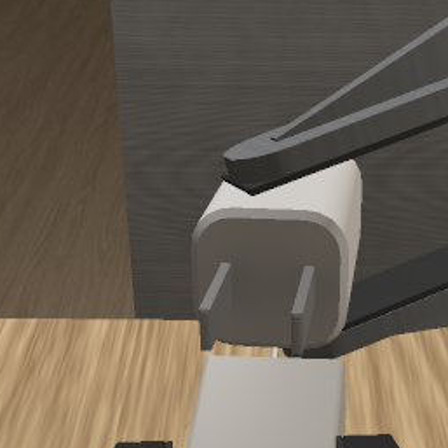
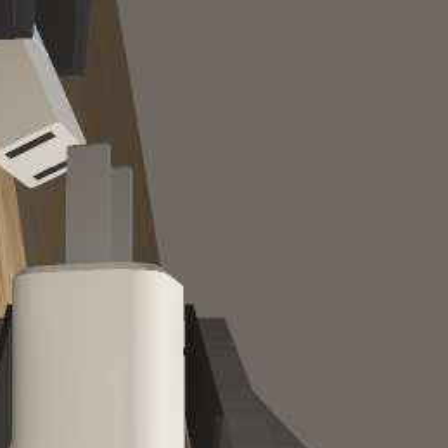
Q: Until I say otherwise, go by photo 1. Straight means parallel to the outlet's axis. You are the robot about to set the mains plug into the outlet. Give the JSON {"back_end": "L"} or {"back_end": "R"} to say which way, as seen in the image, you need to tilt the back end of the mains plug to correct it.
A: {"back_end": "L"}

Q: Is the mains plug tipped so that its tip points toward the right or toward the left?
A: Its tip points toward the left.

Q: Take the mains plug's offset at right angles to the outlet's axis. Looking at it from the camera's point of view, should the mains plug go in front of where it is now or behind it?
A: behind

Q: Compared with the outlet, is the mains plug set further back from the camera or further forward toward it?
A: Further forward

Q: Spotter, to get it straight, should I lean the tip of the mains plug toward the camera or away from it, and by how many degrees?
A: Away from the camera, 22.1°

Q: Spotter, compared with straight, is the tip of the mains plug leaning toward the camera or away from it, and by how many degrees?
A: Toward the camera, 22.1°

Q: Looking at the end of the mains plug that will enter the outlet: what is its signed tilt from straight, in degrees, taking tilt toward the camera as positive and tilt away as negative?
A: 22.1°

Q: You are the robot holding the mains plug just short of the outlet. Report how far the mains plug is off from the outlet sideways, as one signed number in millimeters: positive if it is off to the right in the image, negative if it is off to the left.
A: -4.7 mm
